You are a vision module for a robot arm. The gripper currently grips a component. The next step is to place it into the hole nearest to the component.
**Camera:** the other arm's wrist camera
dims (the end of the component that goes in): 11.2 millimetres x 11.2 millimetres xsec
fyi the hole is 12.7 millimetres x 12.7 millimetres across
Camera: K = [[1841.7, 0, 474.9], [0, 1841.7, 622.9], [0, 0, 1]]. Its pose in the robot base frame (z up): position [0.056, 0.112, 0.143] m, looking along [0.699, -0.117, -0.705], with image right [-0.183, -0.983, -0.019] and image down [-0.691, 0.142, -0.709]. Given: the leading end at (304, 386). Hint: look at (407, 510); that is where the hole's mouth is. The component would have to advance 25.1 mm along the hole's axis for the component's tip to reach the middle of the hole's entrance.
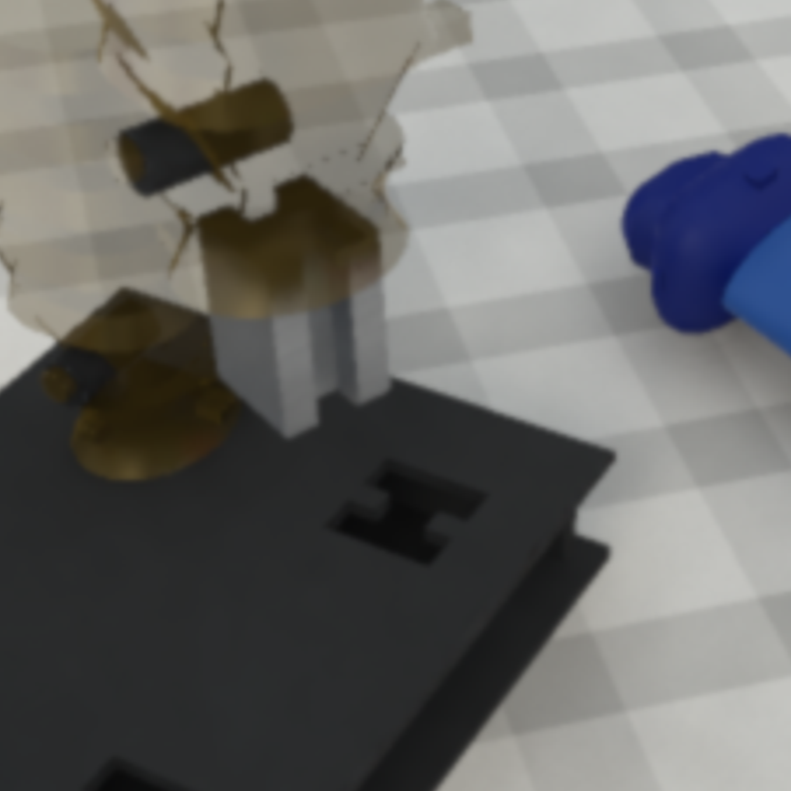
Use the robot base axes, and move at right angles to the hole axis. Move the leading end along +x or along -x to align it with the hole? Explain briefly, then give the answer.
Move right ≈ 9.0 mm, along [-0.09, -1.00, 0.00]
Move to the far side ≈ 10.6 mm, along [1.00, -0.09, 0.00]
x: 9.0 × -0.09 + 10.6 × 1.0 = 9.8 mm
Answer: +x
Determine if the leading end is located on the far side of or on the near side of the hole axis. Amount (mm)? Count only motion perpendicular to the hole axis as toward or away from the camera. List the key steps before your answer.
Leading end at (304, 386), hole at (407, 510)
Gap along the axis ≈ 25.1 mm
Pushed straight in, it lands at (325, 587)
Its miss has a component of 70.1 px to the near side
Scale that way ≈ 6.59 px/mm
Offset = 70.1 / 6.59 = 10.6 mm
Answer: near side, 10.6 mm
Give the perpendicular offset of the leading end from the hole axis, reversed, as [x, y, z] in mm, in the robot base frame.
[9.8, -9.9, 0.0]
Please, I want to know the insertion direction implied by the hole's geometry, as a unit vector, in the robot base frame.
[0.00, 0.00, -1.00]
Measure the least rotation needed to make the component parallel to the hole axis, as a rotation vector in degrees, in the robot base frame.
[0, 0, 0]
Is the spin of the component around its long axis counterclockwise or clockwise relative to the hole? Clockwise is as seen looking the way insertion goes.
clockwise
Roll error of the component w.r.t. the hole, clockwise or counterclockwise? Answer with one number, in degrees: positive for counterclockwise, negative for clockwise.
-23
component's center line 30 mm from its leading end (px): (272, 82)
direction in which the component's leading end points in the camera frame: [0.02, 0.71, 0.71]
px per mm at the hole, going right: 9.6
